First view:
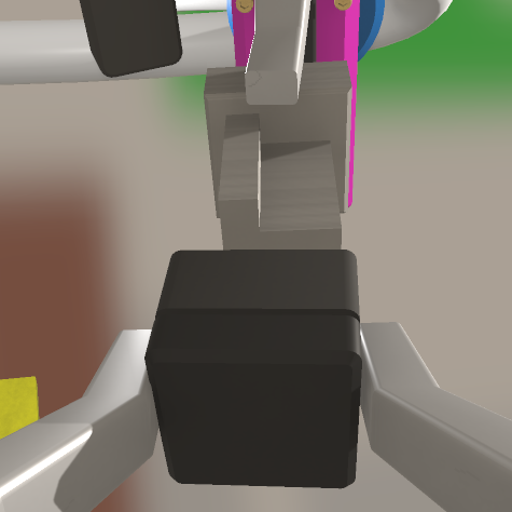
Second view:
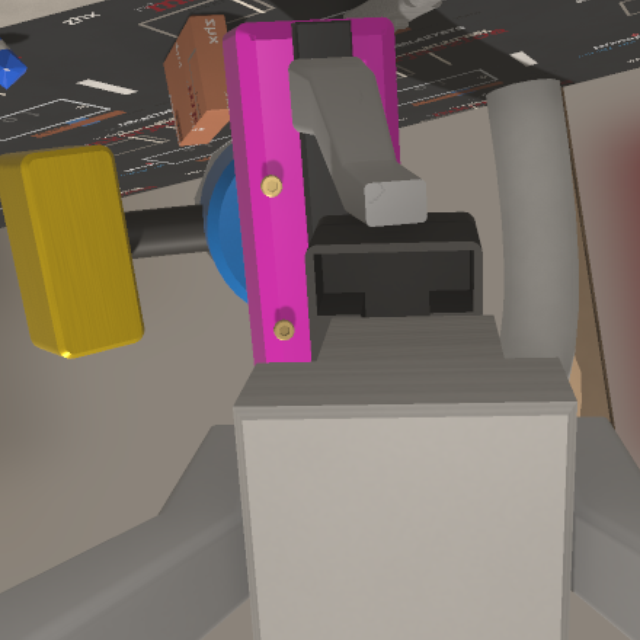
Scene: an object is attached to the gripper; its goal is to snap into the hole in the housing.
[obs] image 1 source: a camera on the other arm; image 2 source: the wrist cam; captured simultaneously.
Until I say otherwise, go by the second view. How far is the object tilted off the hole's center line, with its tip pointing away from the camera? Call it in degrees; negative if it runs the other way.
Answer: 3
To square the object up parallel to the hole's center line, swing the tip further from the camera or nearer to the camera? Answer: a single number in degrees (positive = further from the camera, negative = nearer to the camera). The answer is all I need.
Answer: -3
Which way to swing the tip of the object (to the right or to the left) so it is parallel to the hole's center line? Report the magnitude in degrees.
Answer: 1° left
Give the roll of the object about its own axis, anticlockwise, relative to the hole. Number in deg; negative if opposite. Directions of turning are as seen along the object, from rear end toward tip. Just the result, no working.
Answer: 0
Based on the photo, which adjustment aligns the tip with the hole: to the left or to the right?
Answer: left
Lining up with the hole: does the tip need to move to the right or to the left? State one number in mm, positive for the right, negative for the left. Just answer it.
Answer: -3.2
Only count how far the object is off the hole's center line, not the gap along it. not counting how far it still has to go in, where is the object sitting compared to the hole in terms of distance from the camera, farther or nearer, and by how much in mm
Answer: farther, 1.4 mm
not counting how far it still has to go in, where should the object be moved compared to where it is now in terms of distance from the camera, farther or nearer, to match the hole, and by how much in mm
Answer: nearer, 1.4 mm
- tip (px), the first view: (282, 248)
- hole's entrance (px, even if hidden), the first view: (265, 321)
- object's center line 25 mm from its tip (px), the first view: (280, 182)
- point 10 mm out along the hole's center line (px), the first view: (269, 284)
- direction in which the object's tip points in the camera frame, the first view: [-0.03, 0.67, -0.74]
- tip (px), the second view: (414, 393)
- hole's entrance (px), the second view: (395, 328)
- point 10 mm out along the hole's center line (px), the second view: (394, 348)
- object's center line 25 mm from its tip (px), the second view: (411, 459)
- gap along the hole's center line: 25.4 mm
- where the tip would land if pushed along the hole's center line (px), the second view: (414, 336)
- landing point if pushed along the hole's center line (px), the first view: (275, 334)
